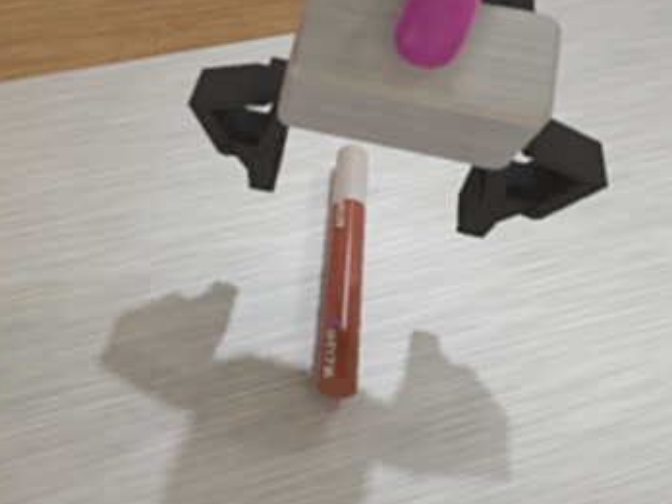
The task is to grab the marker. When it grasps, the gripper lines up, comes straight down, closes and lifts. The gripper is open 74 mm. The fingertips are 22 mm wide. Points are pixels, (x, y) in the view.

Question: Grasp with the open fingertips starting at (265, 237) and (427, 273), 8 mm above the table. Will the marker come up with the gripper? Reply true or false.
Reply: true
